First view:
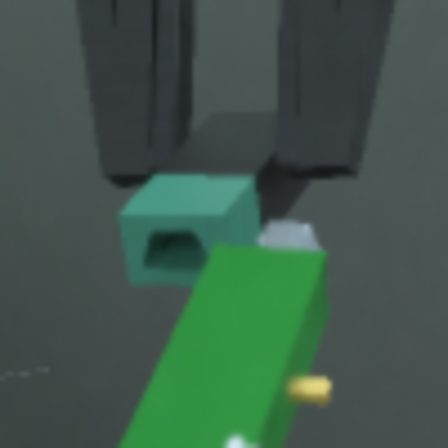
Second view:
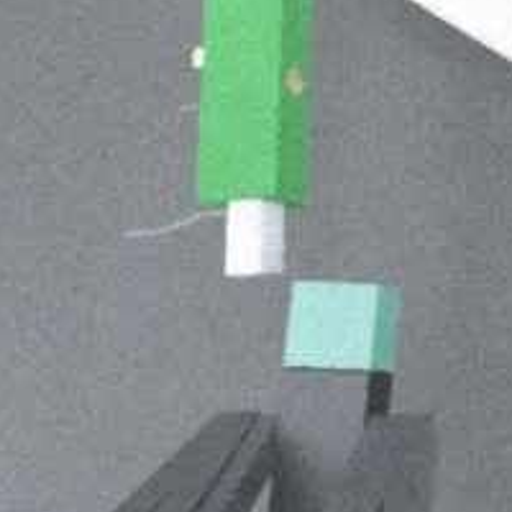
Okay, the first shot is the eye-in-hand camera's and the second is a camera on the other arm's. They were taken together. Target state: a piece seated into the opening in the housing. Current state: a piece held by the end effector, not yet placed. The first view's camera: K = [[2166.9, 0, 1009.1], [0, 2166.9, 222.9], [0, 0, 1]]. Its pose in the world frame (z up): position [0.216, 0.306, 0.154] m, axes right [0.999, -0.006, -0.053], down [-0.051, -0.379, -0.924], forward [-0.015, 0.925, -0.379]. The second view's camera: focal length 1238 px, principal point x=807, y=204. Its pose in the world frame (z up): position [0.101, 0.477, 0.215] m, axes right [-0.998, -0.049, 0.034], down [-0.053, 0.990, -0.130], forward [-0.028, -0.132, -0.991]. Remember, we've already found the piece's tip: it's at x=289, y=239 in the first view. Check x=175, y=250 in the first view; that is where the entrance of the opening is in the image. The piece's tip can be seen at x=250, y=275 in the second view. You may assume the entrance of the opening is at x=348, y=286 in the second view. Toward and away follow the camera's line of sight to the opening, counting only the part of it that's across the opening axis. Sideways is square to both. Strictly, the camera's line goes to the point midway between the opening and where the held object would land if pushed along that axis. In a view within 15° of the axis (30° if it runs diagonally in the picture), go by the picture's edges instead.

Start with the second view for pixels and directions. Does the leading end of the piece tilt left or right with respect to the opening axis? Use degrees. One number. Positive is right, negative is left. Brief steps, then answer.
Leading end at x=250, y=275
20 mm back along its center line: x=256, y=86
If it were straight, that would be at x=273, y=83
The difference has a component of 16.6 px left
At about 10.5 px/mm, that's 16.6 / 10.5 = 1.6 mm
Its tail end leans asin(1.6 / 20) = 5° that way, so its leading end points right
Answer: 5

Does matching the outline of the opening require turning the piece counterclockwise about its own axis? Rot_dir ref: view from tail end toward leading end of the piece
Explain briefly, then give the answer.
Across its leading end, its midline runs from x=225, y=277 to x=274, y=273
Matched to the opening, that would run from x=224, y=276 to x=276, y=273
So it's rolled about 6° clockwise
Answer: Yes

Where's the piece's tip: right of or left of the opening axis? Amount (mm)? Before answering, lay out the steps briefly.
Leading end at x=250, y=275, opening at x=348, y=286
Gap along the axis ≈ 0.5 mm
Pushed straight in, it lands at x=249, y=280
Its miss has a component of 99.3 px left
Scale that way ≈ 10.61 px/mm
Offset = 99.3 / 10.61 = 9.4 mm
Answer: Left, 9.4 mm

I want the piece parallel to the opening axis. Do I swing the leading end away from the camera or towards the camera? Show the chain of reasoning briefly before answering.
Leading end at x=250, y=275
20 mm back along its center line: x=256, y=86
If it were straight, that would be at x=273, y=83
The difference has a component of 3.5 px away from the camera
At about 2.08 px/mm, that's 3.5 / 2.08 = 1.7 mm
Its tail end leans asin(1.7 / 20) = 5° that way, so its leading end points towards the camera
Answer: Away
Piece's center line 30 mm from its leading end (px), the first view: x=211, y=431
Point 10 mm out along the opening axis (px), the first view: x=131, y=303
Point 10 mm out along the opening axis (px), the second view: x=359, y=189
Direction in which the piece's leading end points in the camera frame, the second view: [0.06, 0.98, -0.20]
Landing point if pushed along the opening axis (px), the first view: x=291, y=236

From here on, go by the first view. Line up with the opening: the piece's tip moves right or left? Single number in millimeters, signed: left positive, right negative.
6.6

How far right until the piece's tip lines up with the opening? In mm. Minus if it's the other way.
-6.6

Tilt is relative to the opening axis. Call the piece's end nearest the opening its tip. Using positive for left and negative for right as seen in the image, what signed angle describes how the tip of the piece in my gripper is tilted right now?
6°
